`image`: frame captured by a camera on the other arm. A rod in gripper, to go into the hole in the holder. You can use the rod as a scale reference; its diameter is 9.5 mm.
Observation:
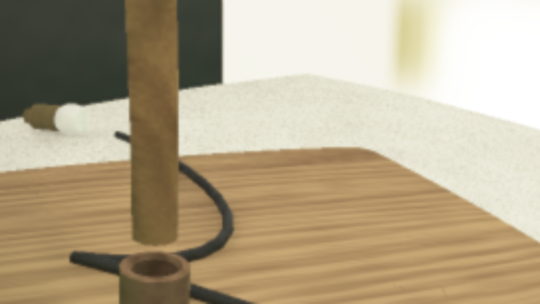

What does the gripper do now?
It's lined up and straight, so guide it straight in.

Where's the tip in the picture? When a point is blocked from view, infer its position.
(154,236)

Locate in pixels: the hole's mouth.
(154,264)

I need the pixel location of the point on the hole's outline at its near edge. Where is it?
(154,274)

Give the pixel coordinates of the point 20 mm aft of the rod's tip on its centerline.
(154,142)

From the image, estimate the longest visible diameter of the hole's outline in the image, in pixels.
47

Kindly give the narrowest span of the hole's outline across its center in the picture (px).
19

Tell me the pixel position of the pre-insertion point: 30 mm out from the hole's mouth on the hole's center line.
(154,123)

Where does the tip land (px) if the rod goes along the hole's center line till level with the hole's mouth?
(154,264)
